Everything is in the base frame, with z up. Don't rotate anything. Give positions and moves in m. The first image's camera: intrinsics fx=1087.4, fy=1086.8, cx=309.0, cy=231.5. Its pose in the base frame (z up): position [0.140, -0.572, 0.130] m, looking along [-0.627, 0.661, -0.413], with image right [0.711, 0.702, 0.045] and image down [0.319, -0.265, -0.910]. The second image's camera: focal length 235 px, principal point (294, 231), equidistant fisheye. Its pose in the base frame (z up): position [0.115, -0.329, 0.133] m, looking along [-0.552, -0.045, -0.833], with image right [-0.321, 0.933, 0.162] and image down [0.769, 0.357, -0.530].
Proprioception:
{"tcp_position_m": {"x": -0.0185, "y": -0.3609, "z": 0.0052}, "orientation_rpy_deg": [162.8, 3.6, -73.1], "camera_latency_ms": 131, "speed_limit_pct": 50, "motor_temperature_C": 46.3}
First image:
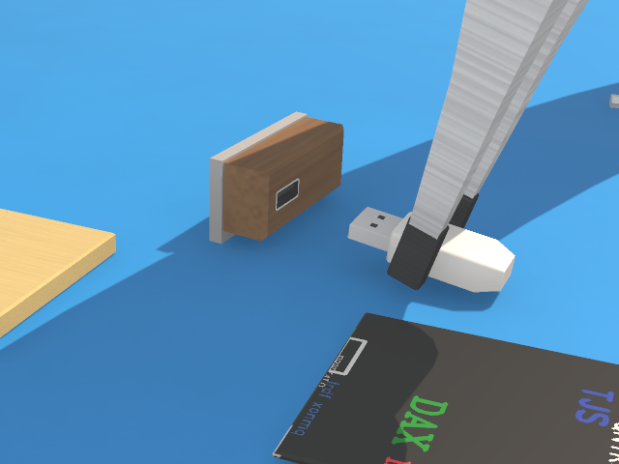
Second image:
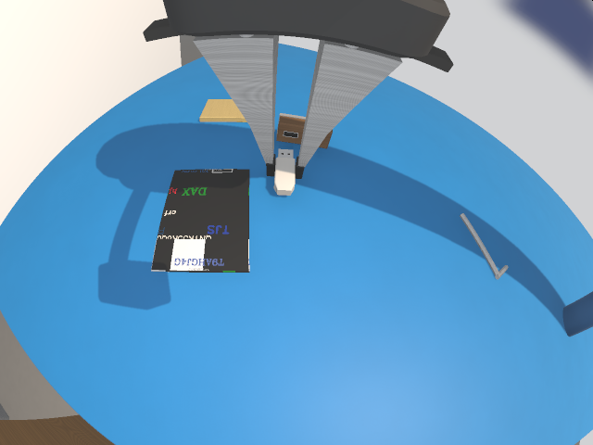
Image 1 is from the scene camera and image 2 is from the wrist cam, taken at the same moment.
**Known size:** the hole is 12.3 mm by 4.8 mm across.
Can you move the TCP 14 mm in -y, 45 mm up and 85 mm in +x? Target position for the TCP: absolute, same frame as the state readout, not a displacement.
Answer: {"x": 0.0665, "y": -0.3749, "z": 0.0502}
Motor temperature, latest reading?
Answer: 46.3 C
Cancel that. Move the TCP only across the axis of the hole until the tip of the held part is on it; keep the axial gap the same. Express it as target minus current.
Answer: {"x": -0.0008, "y": 0.0028, "z": 0.0017}
